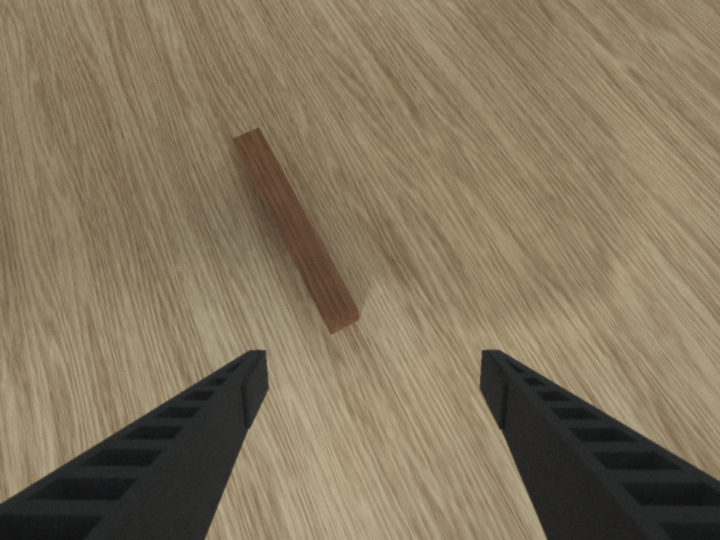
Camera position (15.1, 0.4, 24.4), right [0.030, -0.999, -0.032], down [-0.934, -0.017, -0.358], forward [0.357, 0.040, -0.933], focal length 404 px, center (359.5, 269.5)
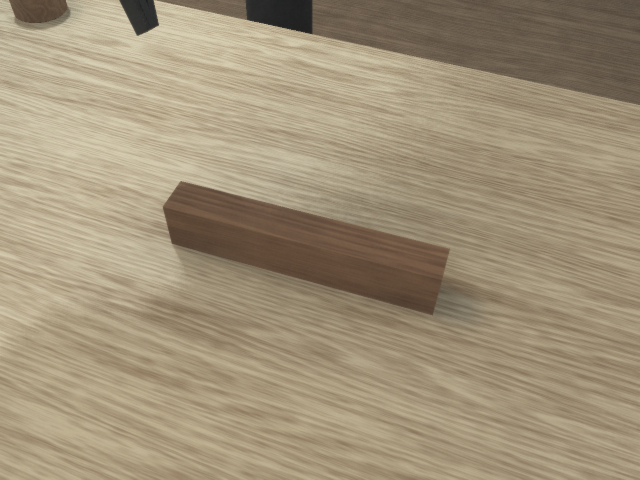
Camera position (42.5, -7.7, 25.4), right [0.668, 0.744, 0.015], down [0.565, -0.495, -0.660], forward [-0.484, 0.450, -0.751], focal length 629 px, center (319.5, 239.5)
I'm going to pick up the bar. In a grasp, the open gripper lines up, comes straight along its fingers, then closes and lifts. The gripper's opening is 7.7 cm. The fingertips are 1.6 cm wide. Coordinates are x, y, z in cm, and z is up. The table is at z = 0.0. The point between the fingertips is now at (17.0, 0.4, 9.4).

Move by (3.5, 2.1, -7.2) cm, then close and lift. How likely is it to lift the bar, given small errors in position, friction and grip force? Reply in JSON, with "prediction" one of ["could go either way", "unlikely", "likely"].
{"prediction": "unlikely"}
